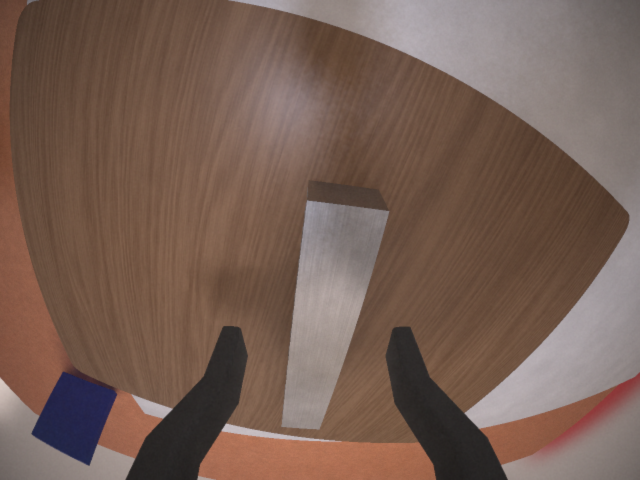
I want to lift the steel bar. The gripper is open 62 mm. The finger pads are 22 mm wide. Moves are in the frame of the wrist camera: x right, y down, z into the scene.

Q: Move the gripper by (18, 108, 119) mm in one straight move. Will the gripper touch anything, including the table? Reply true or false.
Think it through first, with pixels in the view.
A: Path of the gripper's tip: (316, 345) to (338, 408)
Height above the table: 48 mm to 3 mm
After 90 mm, a finger hits the steel bar at (284, 398).
Answer: true

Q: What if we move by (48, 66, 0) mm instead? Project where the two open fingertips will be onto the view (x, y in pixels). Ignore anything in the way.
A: (350, 460) and (463, 444)

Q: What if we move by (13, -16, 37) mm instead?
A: (284, 293) and (397, 292)

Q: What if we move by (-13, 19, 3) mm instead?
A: (222, 376) and (356, 380)

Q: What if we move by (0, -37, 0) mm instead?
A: (241, 258) and (391, 258)

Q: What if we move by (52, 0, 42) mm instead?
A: (354, 319) and (455, 314)

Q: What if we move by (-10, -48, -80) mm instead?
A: (78, 216) and (451, 213)
